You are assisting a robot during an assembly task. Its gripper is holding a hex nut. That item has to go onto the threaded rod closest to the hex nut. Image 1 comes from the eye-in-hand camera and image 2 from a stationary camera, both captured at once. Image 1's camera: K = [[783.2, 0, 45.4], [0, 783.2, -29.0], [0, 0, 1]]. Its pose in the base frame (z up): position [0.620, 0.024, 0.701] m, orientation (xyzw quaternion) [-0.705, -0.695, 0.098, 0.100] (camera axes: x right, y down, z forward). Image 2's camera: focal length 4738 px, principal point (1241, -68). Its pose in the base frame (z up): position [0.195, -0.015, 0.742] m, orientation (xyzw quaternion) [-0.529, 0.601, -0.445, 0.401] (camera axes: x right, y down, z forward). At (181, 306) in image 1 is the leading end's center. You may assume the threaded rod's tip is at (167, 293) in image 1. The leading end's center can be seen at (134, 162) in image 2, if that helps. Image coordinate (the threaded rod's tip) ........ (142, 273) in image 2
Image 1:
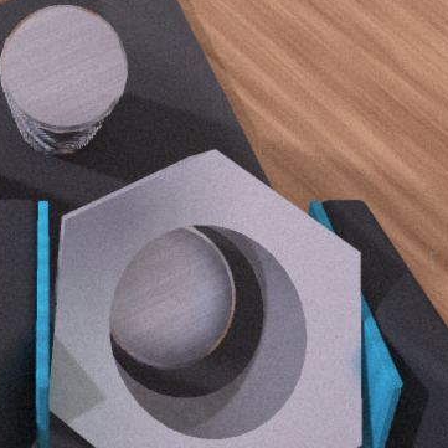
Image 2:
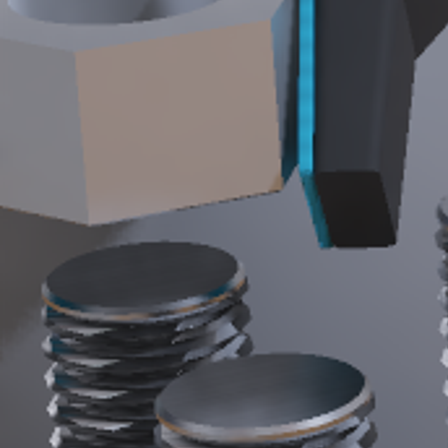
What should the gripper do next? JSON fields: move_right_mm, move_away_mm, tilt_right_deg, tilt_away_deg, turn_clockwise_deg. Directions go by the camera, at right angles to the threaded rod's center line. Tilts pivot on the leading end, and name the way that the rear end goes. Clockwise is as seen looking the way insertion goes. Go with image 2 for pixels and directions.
{"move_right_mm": 0.0, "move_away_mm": -0.4, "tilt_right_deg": 0, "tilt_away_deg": 0, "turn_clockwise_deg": 0}
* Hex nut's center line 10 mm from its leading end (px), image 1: (195, 318)
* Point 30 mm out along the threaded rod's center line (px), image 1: (210, 327)
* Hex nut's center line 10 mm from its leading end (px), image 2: (126, 62)
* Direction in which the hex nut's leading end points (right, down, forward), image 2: [0.01, 0.96, 0.28]
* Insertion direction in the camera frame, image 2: [0.01, 0.96, 0.28]
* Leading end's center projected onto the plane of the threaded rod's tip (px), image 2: (143, 272)
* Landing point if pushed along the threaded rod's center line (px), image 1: (167, 295)
